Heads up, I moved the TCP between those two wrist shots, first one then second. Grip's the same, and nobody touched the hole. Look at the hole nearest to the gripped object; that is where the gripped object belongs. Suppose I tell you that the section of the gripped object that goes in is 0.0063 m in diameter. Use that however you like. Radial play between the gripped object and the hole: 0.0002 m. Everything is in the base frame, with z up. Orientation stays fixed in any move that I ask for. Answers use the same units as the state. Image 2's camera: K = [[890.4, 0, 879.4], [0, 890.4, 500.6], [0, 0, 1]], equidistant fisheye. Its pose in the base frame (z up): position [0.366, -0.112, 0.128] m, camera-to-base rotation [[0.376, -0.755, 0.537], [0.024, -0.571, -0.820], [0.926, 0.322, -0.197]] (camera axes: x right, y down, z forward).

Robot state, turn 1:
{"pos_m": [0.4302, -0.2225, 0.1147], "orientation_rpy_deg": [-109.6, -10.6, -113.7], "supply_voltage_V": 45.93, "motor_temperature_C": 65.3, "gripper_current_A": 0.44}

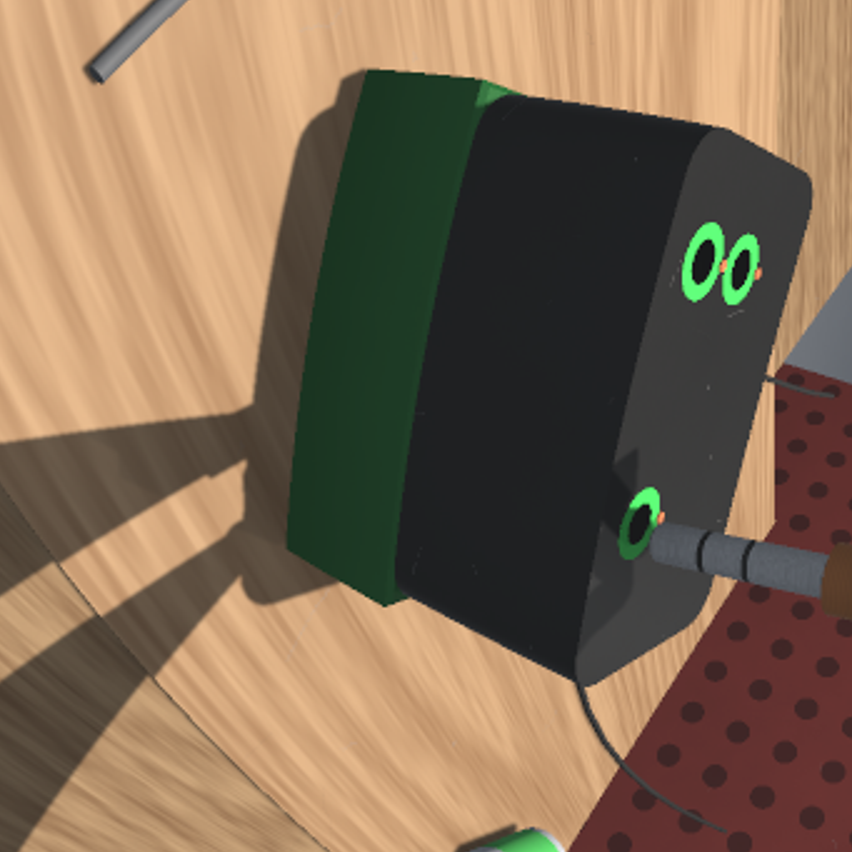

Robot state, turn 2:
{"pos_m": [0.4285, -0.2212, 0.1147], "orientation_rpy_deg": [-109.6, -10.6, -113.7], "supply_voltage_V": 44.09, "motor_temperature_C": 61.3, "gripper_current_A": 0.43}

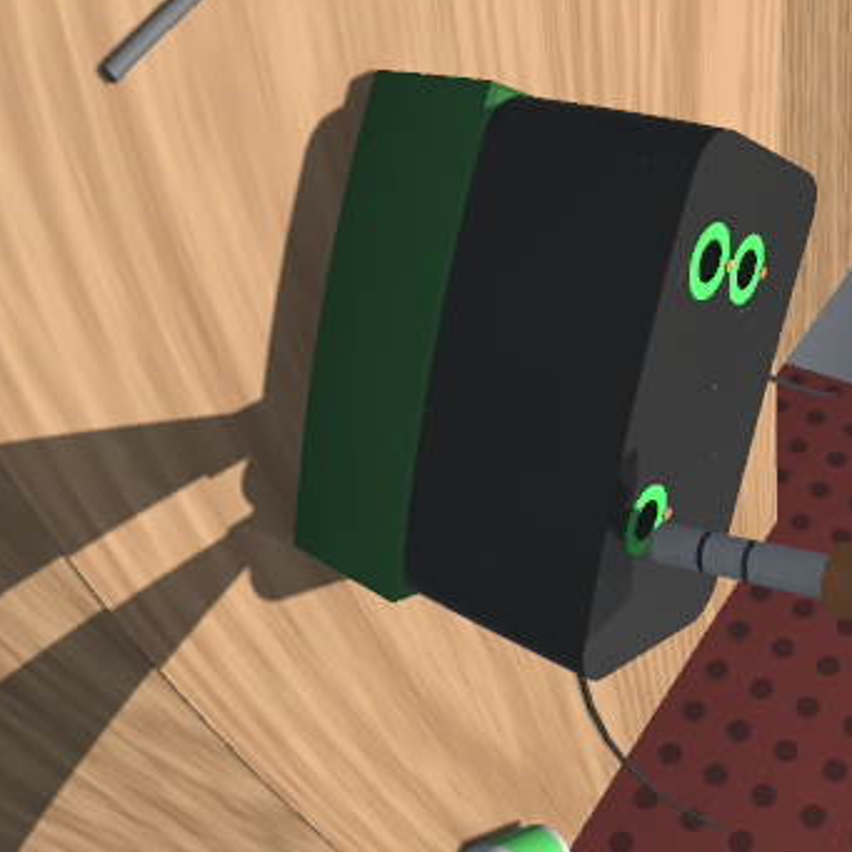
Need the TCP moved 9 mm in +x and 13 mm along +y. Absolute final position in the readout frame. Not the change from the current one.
[0.4375, -0.2082, 0.1147]
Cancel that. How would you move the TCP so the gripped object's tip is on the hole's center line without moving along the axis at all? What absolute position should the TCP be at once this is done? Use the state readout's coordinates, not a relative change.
[0.4299, -0.2184, 0.1147]
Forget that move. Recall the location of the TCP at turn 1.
[0.4302, -0.2225, 0.1147]
